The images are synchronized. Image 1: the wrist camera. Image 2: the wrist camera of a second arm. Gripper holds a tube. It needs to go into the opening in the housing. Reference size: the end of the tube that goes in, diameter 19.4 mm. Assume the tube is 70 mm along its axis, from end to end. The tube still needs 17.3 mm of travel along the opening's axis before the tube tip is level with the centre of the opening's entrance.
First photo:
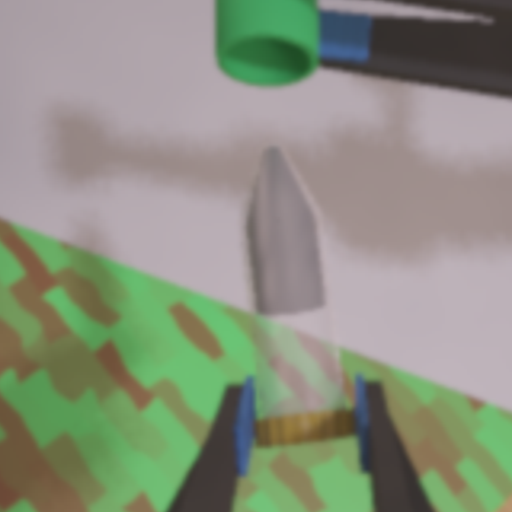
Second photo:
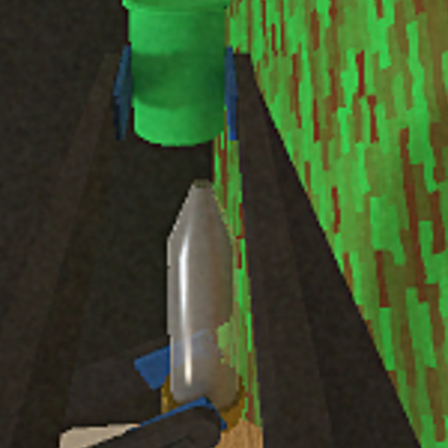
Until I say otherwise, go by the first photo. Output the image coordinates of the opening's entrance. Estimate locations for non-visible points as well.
x=267, y=62
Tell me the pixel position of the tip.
x=271, y=146
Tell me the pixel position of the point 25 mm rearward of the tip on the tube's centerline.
x=283, y=250
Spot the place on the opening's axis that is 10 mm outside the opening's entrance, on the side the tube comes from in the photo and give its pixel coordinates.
x=268, y=105
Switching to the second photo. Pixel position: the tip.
x=202, y=184
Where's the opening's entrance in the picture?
x=179, y=125
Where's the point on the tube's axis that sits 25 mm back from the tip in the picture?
x=202, y=267
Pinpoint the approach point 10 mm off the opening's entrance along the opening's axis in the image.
x=180, y=159
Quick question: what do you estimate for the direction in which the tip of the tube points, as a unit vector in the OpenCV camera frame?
[-0.01, -0.97, -0.24]
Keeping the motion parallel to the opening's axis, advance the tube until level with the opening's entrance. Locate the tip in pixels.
x=201, y=125
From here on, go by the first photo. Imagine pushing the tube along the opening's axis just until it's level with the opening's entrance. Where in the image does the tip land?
x=270, y=75
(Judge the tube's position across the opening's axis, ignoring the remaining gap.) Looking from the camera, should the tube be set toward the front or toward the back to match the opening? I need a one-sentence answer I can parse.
It should be set toward the front.
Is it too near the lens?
No
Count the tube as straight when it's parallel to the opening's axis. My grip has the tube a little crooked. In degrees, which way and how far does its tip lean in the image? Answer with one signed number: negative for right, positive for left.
6°
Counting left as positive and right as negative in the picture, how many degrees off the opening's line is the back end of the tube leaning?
-6°
